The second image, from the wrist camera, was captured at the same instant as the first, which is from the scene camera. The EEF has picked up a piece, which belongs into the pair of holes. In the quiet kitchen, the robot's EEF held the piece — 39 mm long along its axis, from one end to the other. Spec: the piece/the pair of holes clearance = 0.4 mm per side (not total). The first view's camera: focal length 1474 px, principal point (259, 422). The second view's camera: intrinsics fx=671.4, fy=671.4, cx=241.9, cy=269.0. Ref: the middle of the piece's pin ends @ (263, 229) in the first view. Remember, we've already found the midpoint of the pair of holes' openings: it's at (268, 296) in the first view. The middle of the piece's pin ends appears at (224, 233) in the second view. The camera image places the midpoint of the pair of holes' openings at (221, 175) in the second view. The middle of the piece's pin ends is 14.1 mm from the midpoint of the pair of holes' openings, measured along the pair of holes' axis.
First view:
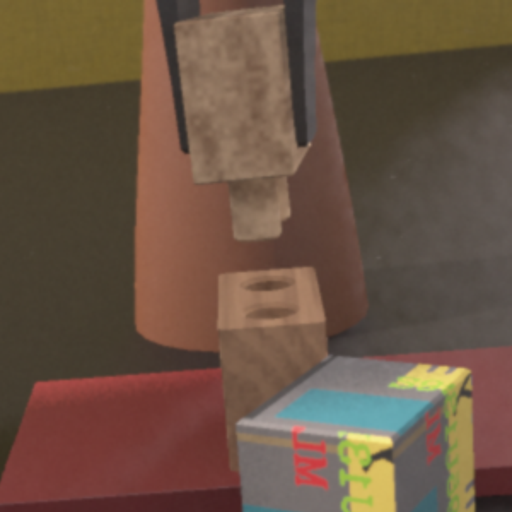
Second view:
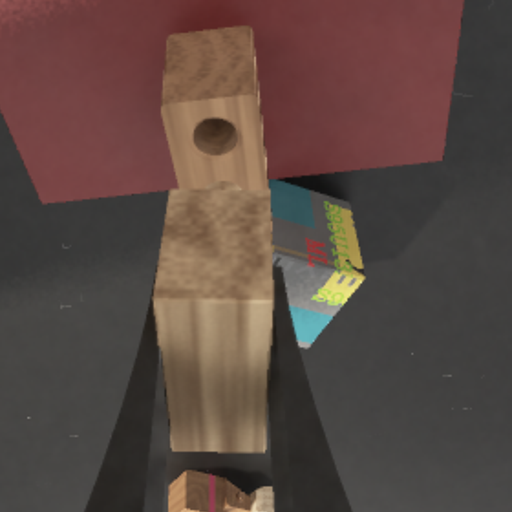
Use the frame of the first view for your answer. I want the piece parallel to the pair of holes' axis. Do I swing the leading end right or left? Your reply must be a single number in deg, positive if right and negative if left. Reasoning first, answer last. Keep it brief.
Leading end at (263, 229)
30 mm back along its center line: (245, 63)
If it were straight, that would be at (251, 63)
The difference has a component of 6.4 px left
At about 5.6 px/mm, that's 6.4 / 5.6 = 1.1 mm
Its back end leans asin(1.1 / 30) = 2° that way, so its leading end points right
So: -2
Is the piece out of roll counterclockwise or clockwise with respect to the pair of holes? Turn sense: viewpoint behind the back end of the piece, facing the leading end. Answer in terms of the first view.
clockwise
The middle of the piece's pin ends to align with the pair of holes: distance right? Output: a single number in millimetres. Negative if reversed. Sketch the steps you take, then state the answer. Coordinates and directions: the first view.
Leading end at (263, 229), pair of holes at (268, 296)
Gap along the axis ≈ 14.1 mm
Pushed straight in, it lands at (268, 302)
Its miss has a component of 0.5 px left
Scale that way ≈ 5.27 px/mm
Offset = 0.5 / 5.27 = 0.1 mm
So: +0.1
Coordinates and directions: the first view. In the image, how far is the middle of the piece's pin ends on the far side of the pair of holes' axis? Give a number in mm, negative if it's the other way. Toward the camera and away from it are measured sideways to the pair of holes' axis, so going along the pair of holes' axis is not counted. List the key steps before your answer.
The first view: leading end at (263, 229), pair of holes at (268, 296)
The second view: leading end at (224, 233), pair of holes at (221, 175)
Let g be the gap along the axis, d the offset away from the first view's camera, and s the offset to the right in the first view
s ≈ -0.1 mm
In the first view it looks 12.4 mm out along the axis: 0.96 g + 0.28 d = 12.4
In the second view it looks 11.8 mm out along the axis: 0.63 g - 0.77 d - 0.09 s = 11.8
Solving: g = 14.0 mm, d = -3.8 mm
So: -3.8
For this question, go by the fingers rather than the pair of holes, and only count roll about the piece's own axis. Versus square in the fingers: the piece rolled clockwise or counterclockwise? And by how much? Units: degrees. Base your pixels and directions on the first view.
1 degree counterclockwise
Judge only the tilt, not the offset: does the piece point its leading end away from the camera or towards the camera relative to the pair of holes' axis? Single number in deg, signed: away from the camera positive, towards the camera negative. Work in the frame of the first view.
-4
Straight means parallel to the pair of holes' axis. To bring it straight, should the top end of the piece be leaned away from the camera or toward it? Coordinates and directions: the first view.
Lean it 4 degrees toward the camera.
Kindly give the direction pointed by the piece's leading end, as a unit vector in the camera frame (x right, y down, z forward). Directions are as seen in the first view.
[0.11, 0.95, 0.29]
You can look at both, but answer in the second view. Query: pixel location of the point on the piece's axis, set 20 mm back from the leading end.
(220, 303)
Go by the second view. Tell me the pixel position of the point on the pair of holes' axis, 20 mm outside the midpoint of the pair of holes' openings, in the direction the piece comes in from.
(222, 240)
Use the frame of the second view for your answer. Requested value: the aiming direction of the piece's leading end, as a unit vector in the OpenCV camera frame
[0.01, -0.69, 0.73]
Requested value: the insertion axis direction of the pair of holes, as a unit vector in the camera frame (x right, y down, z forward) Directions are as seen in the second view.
[-0.03, -0.73, 0.68]
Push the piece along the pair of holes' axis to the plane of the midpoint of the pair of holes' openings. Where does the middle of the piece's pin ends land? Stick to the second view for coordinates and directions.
(223, 188)
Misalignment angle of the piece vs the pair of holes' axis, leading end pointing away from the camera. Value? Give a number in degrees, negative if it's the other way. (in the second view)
+4
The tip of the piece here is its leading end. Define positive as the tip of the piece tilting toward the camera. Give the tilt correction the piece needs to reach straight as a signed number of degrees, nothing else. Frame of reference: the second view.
4
